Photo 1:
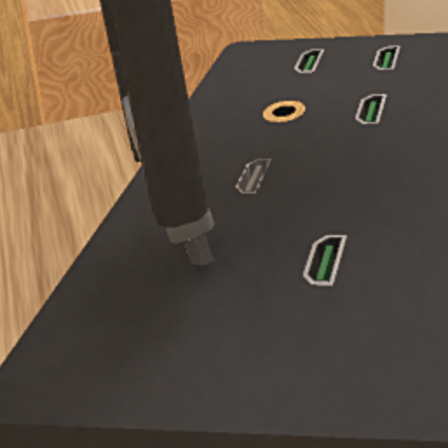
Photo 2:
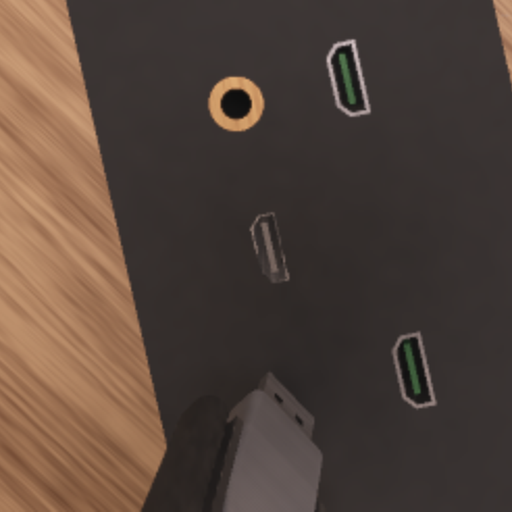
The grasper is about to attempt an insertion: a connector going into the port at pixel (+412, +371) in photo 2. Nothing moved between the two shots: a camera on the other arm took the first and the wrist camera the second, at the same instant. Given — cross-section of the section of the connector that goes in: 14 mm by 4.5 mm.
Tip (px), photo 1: (197, 248)
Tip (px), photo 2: (285, 400)
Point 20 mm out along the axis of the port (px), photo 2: (423, 439)
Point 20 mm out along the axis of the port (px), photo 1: (311, 179)
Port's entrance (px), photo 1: (324, 259)
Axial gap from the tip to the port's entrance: 2.3 mm
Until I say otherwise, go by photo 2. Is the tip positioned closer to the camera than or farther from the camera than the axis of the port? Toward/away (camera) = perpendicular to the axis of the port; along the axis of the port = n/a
Farther
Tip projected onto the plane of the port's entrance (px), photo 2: (286, 393)
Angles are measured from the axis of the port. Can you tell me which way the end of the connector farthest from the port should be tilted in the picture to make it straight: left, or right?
Right
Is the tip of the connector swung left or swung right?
It's swung right.
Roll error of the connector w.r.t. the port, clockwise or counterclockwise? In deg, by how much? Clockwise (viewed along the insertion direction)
Counterclockwise, 32°
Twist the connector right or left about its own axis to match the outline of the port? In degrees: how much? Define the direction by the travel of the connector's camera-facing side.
Right, 32°
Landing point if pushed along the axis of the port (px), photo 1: (199, 256)
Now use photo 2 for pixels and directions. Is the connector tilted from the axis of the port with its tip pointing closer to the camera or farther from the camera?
Closer
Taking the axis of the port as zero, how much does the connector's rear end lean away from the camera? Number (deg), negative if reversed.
4
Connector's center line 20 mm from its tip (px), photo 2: (264, 481)
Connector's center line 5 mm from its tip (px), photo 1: (190, 229)
